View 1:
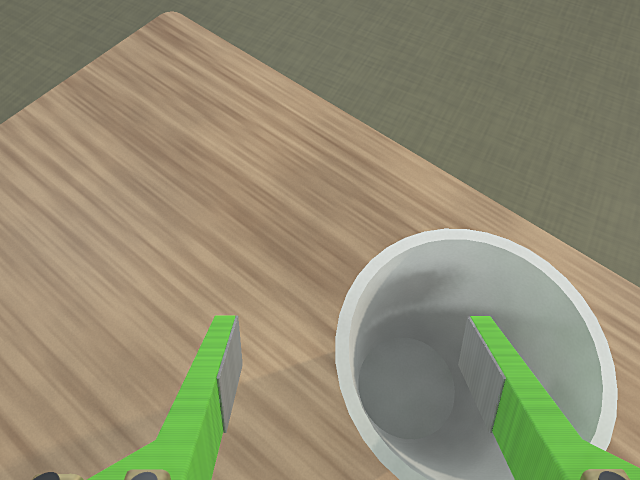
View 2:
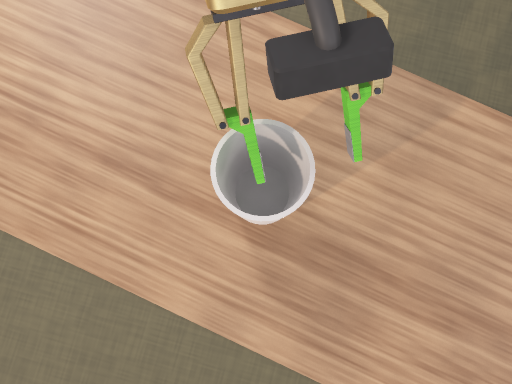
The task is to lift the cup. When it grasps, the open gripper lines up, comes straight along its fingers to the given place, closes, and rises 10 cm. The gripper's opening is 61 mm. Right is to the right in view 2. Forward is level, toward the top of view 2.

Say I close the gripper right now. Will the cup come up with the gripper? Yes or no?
Yes
